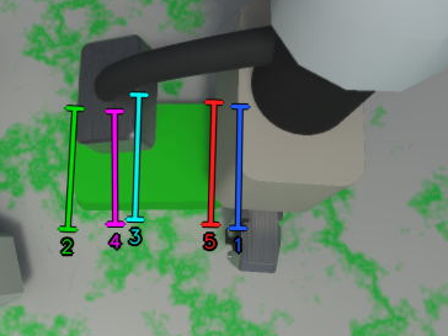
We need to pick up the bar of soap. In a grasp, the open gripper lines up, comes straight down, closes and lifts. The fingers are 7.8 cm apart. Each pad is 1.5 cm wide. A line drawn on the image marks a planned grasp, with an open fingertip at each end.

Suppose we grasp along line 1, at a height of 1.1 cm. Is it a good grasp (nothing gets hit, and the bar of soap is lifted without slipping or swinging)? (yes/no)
no
